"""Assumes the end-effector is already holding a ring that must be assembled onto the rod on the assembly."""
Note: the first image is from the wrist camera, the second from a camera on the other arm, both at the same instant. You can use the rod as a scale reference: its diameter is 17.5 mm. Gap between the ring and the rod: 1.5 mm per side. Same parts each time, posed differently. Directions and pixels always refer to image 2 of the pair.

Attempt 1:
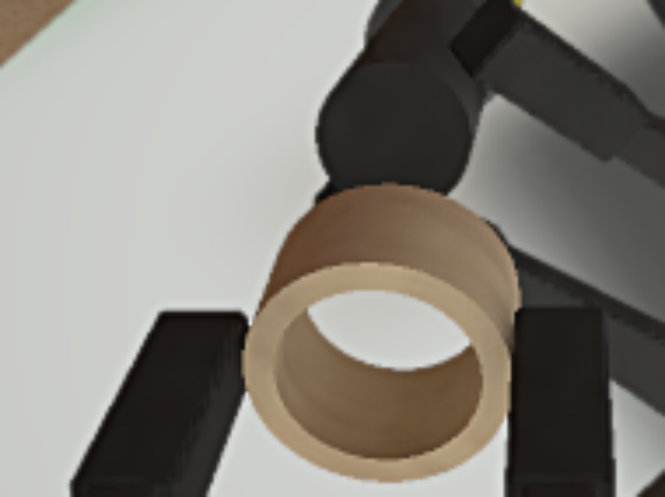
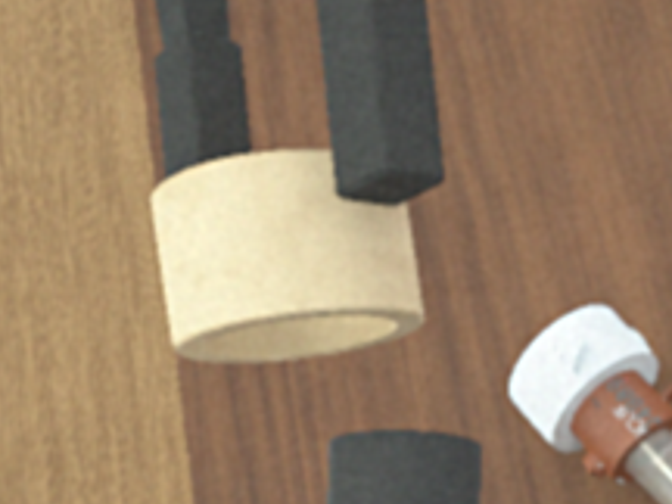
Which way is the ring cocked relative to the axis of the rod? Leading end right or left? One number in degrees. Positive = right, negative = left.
10
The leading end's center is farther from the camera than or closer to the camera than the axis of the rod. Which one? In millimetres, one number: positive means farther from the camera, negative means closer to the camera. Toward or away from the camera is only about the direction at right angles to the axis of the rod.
-8
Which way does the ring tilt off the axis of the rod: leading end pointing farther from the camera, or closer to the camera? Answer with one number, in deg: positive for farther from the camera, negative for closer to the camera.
6
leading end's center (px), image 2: [302, 337]
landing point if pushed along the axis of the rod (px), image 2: [299, 425]

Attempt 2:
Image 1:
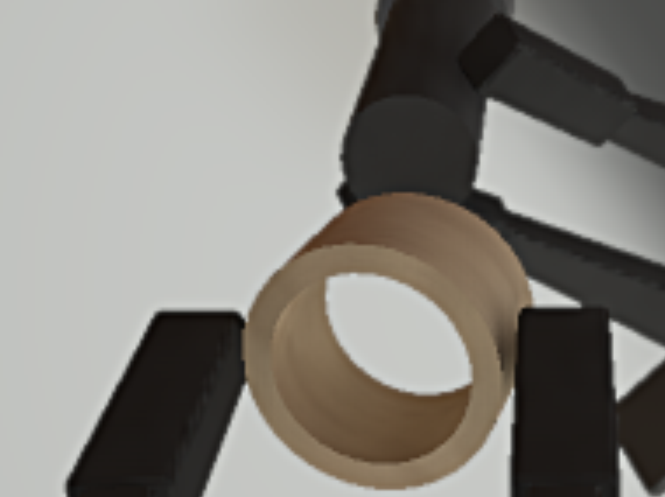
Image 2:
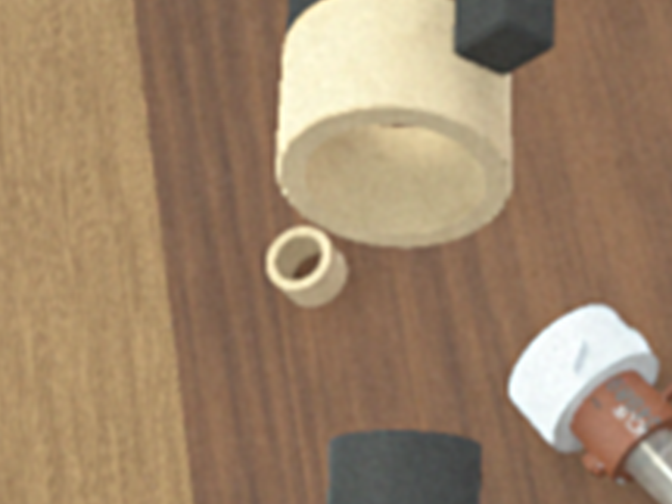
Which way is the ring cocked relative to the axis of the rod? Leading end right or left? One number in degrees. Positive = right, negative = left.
0
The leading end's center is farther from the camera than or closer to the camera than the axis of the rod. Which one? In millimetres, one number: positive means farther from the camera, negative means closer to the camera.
-5
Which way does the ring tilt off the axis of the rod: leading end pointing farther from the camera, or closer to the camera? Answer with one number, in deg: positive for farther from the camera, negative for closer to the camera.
-13
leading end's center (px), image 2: [395, 183]
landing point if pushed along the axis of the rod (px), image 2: [389, 435]

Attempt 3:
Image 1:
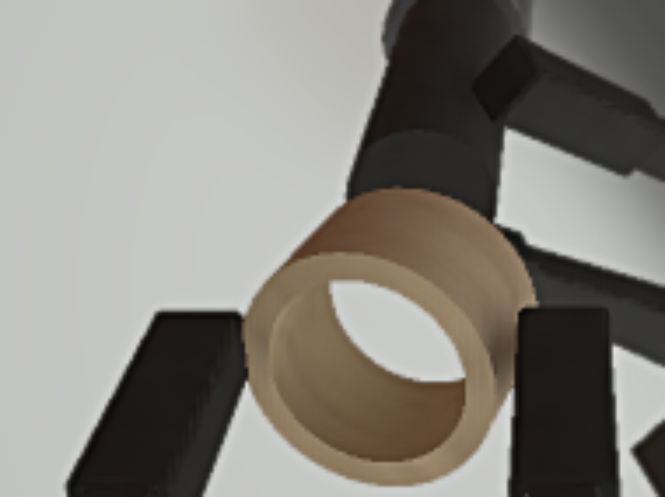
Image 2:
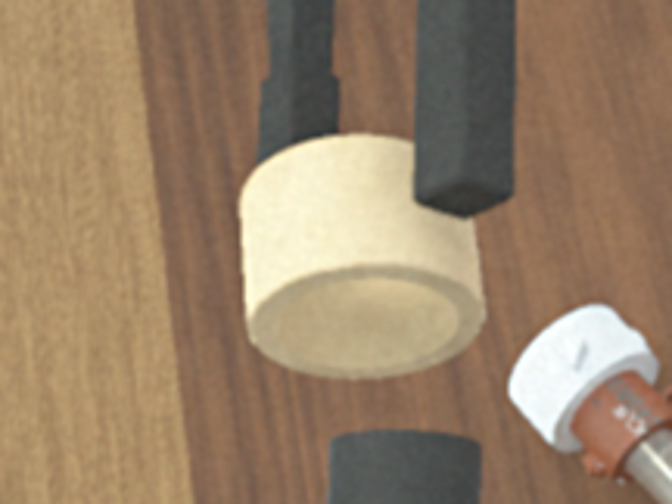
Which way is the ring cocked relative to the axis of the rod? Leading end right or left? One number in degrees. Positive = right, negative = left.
6
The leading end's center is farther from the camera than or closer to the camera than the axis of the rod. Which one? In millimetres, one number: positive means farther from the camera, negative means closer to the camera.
-4
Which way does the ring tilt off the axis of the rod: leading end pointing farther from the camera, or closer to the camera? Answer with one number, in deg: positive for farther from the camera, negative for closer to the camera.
-12
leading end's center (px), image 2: [368, 326]
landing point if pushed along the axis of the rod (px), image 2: [365, 437]

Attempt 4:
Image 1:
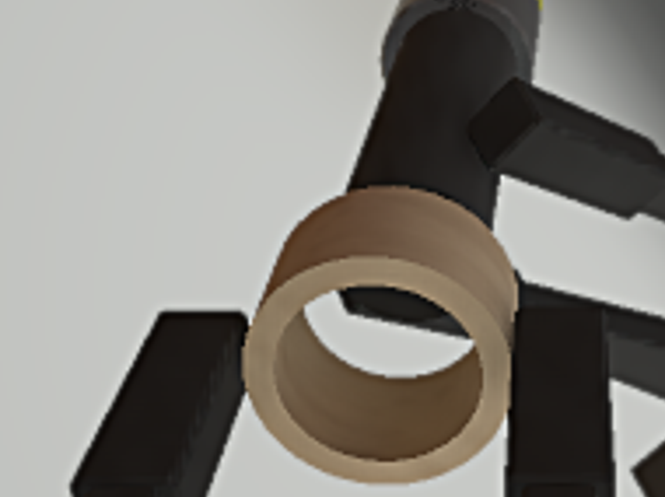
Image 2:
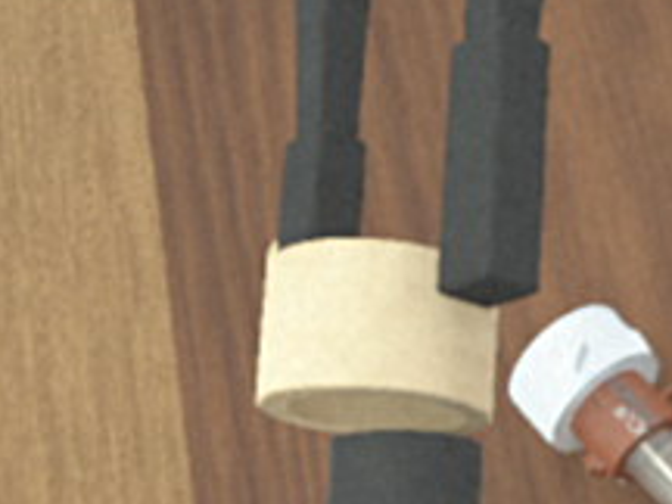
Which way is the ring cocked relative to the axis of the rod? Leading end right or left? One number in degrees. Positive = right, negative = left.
-2
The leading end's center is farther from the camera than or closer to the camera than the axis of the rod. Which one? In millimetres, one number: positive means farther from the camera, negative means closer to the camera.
-1
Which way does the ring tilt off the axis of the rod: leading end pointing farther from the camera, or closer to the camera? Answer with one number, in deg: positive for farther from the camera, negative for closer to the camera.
1
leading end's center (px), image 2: [375, 414]
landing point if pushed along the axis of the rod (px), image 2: [375, 442]

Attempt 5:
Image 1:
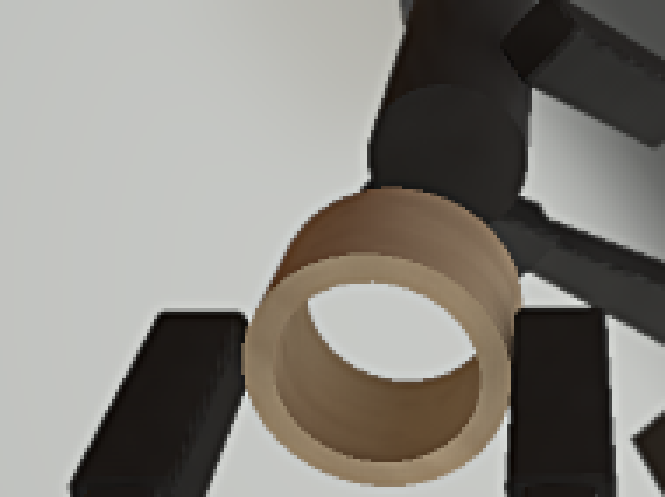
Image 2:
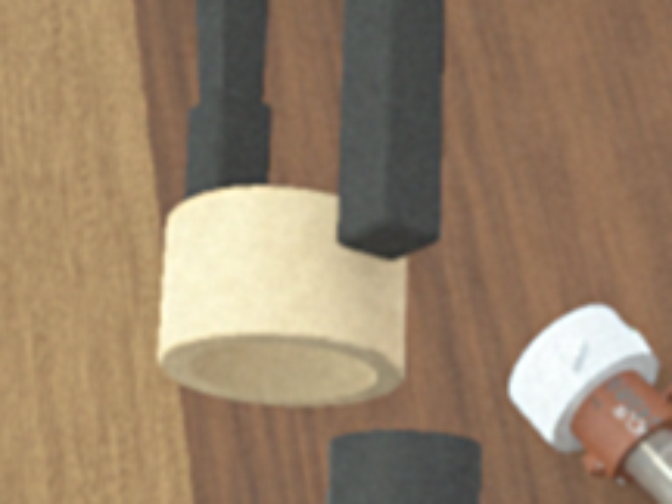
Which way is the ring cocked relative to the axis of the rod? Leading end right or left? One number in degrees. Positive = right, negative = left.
0
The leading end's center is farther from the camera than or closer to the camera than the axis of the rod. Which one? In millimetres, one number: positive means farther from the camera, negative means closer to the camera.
-3
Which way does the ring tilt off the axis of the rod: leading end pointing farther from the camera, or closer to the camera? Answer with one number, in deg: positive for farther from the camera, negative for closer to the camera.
-3
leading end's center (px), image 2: [284, 373]
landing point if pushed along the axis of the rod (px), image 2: [281, 435]

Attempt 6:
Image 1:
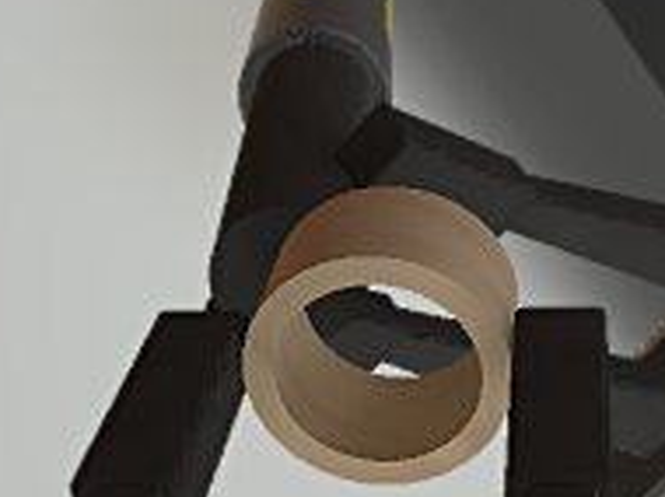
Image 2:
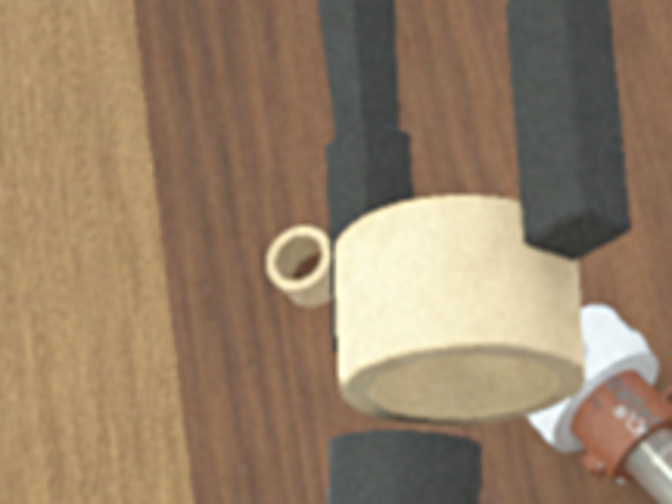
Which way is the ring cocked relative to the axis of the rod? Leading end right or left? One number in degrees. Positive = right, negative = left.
4
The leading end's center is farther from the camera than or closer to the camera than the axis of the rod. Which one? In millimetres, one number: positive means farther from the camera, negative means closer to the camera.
-10
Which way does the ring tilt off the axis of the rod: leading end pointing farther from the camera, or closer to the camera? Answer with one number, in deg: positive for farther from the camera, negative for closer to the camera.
-5
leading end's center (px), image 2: [465, 389]
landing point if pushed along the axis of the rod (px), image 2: [464, 428]
